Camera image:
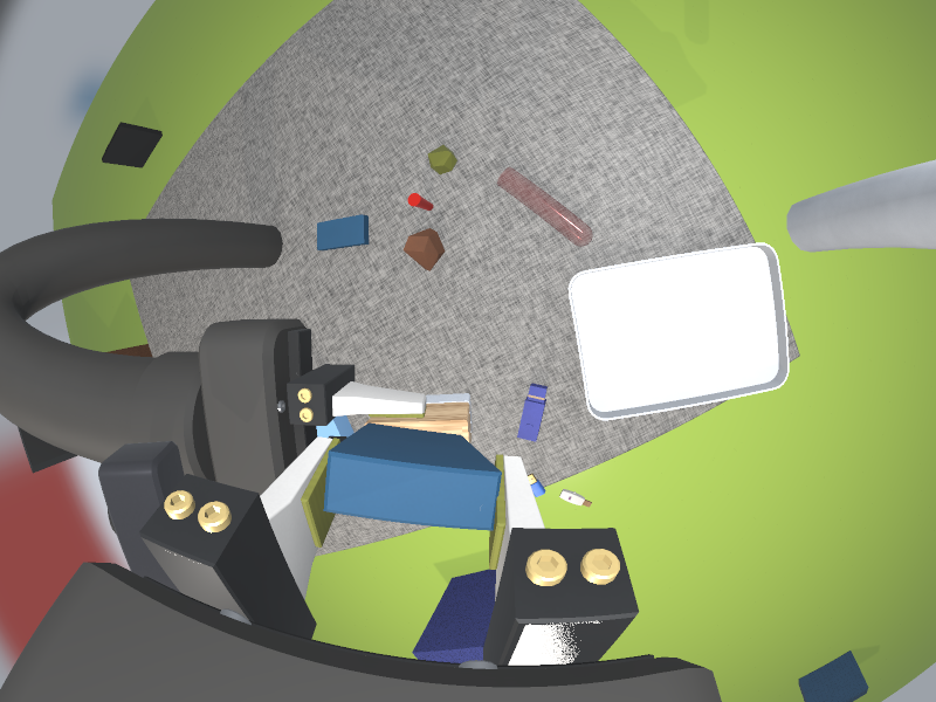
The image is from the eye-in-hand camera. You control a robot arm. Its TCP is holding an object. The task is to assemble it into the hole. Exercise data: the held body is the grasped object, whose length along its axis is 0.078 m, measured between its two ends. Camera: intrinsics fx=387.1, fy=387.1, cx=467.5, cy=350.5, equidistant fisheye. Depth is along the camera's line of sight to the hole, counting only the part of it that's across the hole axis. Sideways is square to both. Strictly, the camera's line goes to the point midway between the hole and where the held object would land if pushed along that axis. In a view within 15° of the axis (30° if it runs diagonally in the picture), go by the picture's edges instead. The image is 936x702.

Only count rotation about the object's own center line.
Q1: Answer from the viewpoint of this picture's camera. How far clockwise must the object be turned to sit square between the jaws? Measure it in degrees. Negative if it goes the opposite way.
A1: -3
